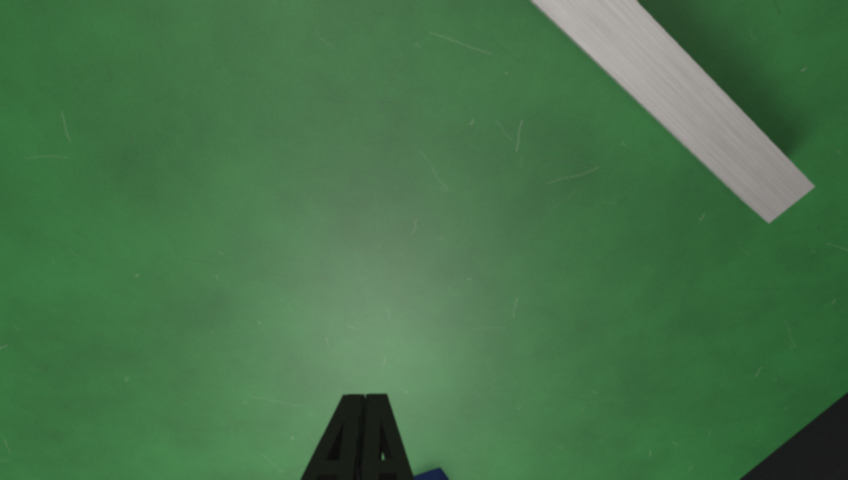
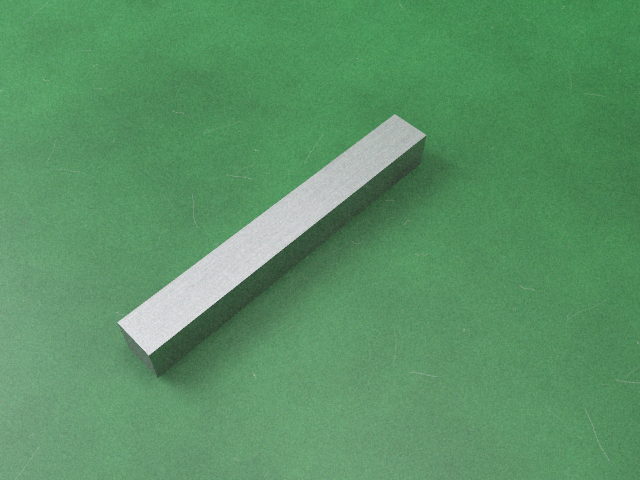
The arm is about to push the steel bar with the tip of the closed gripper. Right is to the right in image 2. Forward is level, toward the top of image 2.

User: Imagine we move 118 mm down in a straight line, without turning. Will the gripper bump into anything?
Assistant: No.
